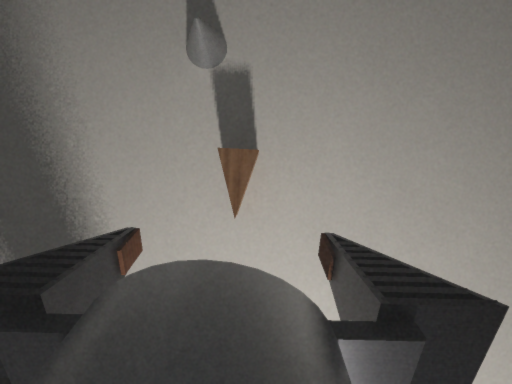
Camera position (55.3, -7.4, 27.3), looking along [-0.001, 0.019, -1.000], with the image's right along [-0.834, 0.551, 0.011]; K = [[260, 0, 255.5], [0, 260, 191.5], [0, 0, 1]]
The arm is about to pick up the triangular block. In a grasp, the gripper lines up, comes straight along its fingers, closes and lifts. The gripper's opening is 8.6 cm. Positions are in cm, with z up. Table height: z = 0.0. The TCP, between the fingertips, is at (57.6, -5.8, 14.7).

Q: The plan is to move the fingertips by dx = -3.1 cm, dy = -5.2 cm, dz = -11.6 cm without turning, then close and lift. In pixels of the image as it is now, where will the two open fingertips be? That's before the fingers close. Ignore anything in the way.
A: (191, 148) and (284, 151)

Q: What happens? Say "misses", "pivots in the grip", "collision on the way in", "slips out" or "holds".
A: holds
